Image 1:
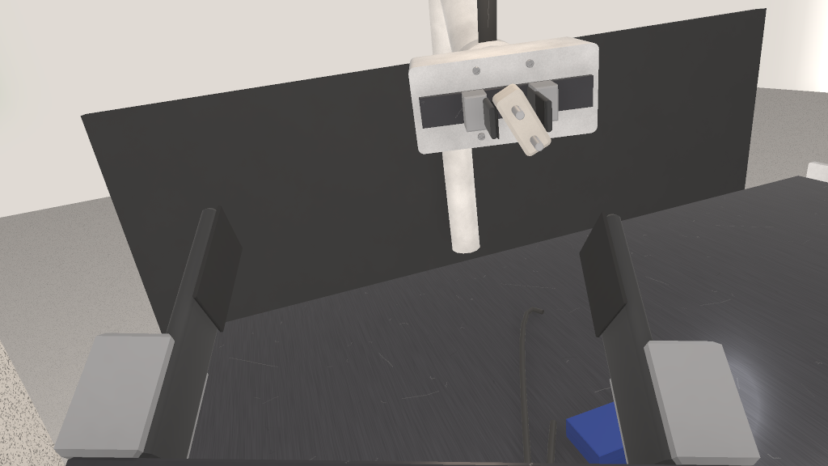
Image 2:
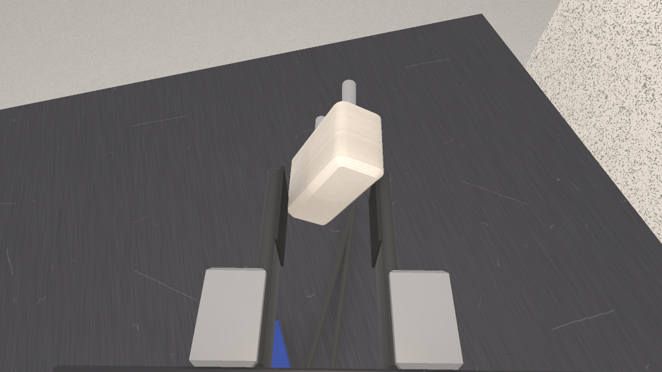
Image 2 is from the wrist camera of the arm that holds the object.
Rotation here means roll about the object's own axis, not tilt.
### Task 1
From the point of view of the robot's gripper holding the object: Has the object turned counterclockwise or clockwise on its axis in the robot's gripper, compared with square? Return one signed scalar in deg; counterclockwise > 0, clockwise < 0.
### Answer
-28
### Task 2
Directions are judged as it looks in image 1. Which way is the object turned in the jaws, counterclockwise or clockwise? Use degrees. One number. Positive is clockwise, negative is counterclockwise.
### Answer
-28
